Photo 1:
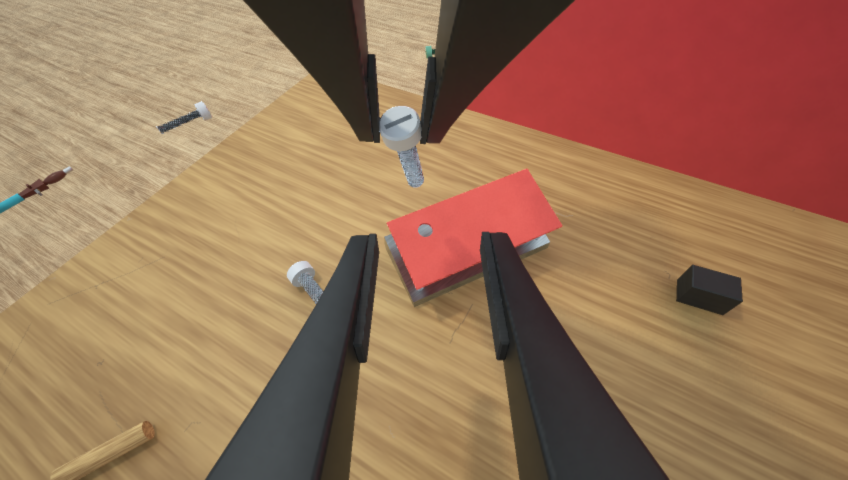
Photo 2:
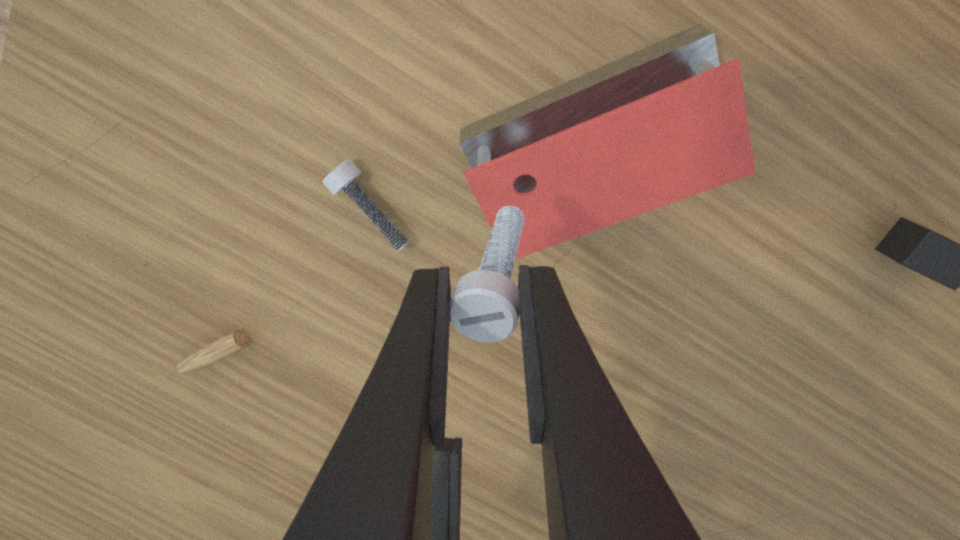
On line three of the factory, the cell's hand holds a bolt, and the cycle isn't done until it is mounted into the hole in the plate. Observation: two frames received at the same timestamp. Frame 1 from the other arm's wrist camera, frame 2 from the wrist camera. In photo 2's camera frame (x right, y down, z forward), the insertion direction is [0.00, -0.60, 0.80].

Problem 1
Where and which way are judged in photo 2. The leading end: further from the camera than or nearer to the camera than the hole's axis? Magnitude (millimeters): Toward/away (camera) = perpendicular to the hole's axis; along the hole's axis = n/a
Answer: nearer, 11 mm
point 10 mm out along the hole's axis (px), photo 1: (426, 222)

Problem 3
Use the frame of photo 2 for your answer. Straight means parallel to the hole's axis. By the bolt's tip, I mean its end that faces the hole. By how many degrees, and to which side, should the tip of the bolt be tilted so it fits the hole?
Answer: 11.1° to the left

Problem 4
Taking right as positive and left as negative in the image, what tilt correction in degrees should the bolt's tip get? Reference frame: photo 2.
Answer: -11.1°
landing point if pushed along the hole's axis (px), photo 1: (412, 213)
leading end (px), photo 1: (415, 180)
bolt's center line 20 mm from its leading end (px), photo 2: (499, 258)
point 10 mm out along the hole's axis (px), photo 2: (527, 199)
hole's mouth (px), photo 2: (525, 185)

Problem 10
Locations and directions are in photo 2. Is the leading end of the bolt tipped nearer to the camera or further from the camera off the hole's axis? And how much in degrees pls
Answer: further, 2.1°

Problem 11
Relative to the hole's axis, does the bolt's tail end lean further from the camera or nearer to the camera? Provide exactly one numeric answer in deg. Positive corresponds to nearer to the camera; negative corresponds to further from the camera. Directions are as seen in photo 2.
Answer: +2.1
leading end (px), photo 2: (510, 217)
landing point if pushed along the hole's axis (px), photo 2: (505, 159)
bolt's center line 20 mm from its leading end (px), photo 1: (408, 156)

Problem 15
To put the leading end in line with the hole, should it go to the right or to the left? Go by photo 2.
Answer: right
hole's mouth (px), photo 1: (425, 229)
